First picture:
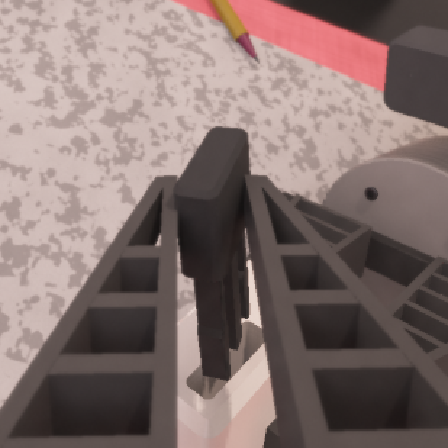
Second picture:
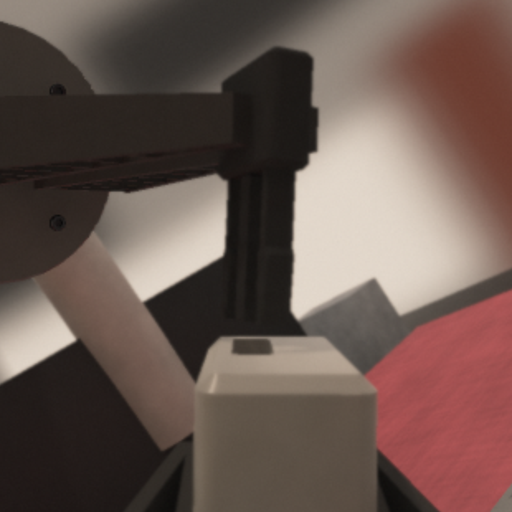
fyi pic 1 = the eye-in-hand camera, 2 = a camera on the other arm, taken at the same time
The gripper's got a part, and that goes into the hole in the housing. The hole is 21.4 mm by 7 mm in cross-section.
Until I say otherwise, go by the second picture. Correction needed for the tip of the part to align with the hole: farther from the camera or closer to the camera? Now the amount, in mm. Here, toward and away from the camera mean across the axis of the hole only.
0 mm
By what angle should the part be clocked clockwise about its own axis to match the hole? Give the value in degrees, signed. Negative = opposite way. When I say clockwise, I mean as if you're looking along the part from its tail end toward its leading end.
23
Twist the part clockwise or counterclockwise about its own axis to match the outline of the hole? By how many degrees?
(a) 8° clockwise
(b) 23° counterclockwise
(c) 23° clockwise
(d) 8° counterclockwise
c
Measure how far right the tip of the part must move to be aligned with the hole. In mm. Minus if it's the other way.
0
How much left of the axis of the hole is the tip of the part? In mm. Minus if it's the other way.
0
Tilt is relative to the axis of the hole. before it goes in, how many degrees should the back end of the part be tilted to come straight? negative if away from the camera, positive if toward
+2°
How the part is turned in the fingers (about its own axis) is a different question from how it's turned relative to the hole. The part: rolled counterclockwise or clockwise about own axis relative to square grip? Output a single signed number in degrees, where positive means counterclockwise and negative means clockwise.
-20
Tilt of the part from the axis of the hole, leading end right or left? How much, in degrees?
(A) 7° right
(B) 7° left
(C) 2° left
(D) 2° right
C
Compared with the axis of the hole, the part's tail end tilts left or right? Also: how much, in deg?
2° right
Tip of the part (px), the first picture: (227, 341)
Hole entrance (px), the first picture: (229, 357)
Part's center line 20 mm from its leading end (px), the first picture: (221, 264)
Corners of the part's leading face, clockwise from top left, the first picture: (226, 307), (250, 312), (228, 381), (201, 375)
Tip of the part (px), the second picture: (253, 321)
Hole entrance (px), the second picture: (252, 345)
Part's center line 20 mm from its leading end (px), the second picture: (258, 207)
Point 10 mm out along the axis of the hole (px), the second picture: (252, 288)
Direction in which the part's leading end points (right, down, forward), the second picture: [-0.04, 1.00, -0.04]
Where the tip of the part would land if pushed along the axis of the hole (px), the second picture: (253, 345)
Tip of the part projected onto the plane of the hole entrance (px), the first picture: (227, 357)
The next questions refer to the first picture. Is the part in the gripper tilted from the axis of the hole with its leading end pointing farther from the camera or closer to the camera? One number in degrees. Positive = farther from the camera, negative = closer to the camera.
0
